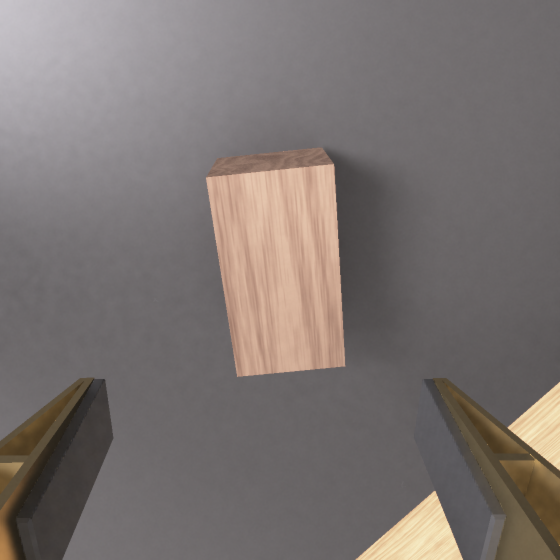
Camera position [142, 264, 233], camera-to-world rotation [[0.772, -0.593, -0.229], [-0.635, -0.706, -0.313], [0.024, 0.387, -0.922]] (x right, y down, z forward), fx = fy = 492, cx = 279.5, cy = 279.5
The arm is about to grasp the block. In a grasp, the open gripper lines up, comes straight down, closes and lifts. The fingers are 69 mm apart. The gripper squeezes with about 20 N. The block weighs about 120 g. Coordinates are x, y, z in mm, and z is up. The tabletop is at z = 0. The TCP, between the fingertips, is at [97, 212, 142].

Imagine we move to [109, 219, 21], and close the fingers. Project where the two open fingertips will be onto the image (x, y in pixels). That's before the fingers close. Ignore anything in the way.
[198, 208] and [354, 210]

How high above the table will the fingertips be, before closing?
21 mm

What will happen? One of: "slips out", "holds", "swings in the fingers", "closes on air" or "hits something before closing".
holds
